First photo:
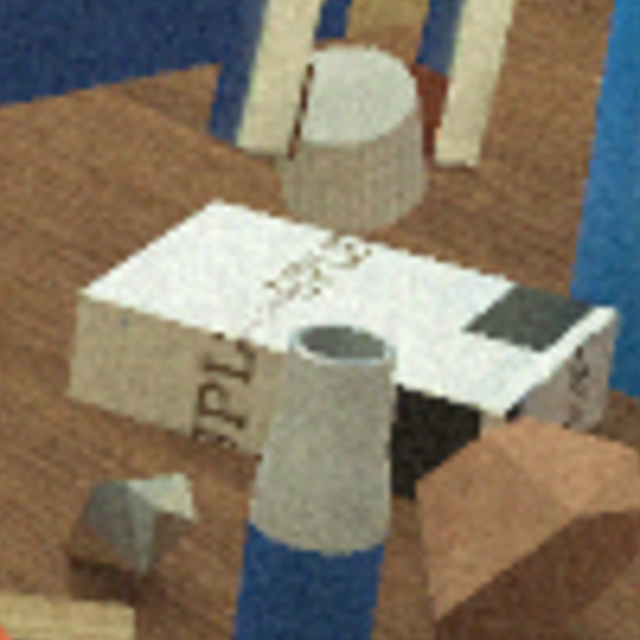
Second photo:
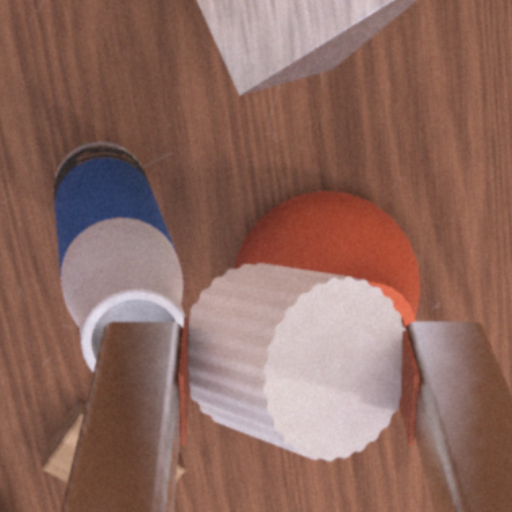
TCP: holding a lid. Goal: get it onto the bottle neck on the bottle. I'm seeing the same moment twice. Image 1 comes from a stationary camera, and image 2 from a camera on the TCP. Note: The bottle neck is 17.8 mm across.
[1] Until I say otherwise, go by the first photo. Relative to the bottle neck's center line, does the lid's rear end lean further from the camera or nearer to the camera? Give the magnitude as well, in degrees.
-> Nearer, 24°

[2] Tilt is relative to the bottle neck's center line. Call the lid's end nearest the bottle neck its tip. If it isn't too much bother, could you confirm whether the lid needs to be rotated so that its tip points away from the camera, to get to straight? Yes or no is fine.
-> No

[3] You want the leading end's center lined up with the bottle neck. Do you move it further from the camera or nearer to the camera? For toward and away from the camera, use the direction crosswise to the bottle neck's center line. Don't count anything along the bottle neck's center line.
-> Further

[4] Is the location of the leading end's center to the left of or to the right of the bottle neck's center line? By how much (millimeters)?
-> Left, 1.7 mm

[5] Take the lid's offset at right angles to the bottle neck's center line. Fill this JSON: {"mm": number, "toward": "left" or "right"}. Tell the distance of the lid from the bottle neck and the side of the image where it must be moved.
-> {"mm": 1.7, "toward": "right"}

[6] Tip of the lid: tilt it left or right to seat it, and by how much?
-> Left by 11°
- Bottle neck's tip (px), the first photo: (342, 343)
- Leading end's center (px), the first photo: (354, 183)
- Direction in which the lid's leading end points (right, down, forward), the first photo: [0.17, 0.72, 0.67]
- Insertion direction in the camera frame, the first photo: [-0.08, 0.93, 0.36]
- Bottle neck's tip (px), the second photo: (136, 340)
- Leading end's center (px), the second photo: (252, 346)
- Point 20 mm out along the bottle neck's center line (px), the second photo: (148, 394)
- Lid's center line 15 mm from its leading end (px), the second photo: (320, 364)
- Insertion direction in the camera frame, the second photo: [-0.17, -0.37, 0.91]
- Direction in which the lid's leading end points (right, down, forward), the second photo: [-0.55, -0.12, 0.83]
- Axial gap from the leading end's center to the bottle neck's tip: 34.1 mm
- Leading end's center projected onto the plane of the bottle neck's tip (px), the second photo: (213, 262)
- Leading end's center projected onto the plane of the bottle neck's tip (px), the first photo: (326, 384)
